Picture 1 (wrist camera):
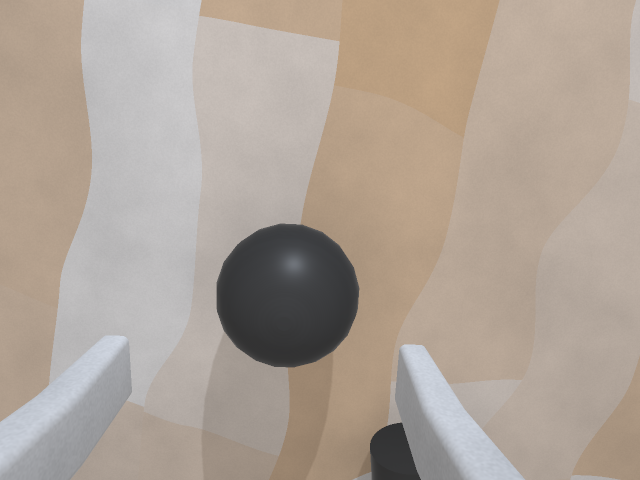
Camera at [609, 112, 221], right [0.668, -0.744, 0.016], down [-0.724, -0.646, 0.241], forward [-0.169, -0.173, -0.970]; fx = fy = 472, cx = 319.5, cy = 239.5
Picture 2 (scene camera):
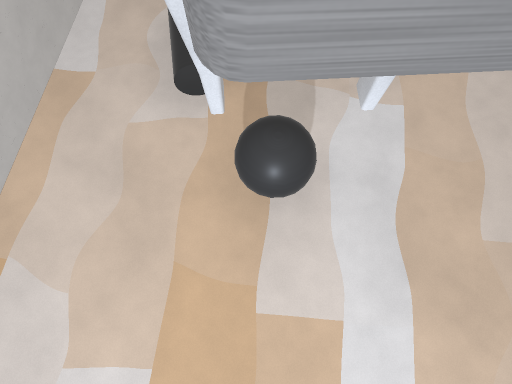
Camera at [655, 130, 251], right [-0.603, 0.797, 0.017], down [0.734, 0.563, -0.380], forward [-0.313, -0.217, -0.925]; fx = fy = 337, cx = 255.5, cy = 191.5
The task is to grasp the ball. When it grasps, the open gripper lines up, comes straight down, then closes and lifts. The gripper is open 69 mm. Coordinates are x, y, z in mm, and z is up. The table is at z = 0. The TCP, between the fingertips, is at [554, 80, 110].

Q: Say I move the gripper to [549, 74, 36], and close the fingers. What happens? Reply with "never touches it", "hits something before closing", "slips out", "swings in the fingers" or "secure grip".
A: secure grip

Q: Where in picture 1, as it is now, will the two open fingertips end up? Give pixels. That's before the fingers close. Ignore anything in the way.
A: [199, 293] and [365, 299]

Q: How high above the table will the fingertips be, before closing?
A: 36 mm

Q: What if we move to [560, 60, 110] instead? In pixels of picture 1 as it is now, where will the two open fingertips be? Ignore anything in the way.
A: [204, 395] and [465, 402]

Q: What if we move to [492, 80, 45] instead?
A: [98, 389] and [265, 394]

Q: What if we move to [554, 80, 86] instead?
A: [160, 326] and [383, 333]
